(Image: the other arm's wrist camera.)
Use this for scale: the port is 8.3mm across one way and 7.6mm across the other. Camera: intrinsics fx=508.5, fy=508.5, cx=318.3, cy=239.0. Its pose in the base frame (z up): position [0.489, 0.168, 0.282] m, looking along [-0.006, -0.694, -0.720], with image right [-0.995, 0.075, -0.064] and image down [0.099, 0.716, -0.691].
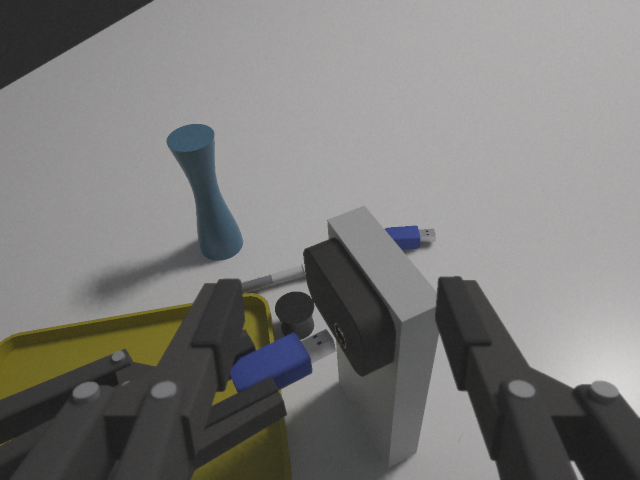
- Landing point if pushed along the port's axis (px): (340, 334)

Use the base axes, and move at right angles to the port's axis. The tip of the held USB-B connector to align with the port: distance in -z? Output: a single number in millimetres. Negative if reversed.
0

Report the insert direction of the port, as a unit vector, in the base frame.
[-0.93, -0.36, 0.00]
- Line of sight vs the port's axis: 77°

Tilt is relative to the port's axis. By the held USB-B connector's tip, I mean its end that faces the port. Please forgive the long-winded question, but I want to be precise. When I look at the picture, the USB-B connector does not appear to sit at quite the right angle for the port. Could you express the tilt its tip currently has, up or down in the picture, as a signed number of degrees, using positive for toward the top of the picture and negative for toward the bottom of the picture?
+2°

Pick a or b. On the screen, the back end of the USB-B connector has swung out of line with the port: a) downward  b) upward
a
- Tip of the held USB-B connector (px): (330, 339)

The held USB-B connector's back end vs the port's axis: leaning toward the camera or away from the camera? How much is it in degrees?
2° toward
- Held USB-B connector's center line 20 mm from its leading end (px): (285, 361)

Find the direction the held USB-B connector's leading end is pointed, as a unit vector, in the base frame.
[-0.91, -0.41, -0.01]
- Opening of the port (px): (340, 334)
